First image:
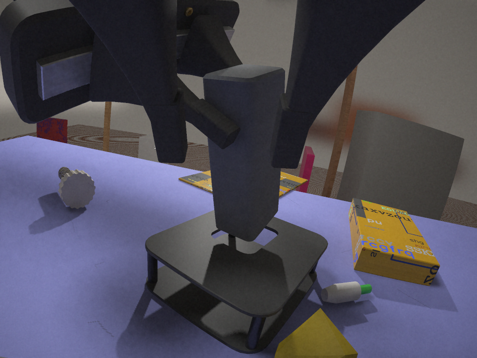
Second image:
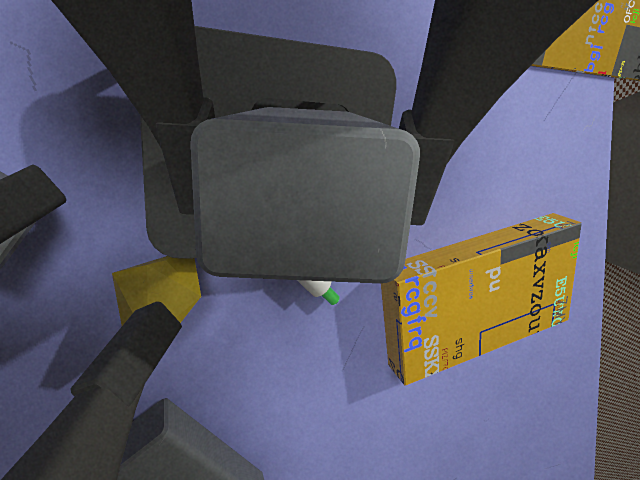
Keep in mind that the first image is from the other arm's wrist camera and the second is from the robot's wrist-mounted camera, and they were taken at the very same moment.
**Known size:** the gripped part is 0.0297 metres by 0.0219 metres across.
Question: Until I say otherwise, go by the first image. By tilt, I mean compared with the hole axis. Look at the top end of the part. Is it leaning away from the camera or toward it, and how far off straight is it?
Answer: Toward the camera, 16.3 degrees
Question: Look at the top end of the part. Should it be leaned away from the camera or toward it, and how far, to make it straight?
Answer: Away from the camera, 16.3 degrees
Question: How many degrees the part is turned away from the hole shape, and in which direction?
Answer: 1.9° counterclockwise
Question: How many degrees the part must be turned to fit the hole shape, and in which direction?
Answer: 1.9° clockwise
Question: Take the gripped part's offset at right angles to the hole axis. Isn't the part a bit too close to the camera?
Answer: Yes
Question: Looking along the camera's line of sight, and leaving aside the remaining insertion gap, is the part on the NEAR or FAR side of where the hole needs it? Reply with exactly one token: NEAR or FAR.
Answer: NEAR
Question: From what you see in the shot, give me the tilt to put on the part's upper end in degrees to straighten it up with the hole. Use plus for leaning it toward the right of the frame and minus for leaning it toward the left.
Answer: 8.1°
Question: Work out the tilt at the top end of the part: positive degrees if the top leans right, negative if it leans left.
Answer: -8.1°
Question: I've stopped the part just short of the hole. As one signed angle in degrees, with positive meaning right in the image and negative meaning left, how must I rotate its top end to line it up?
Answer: 8.1°
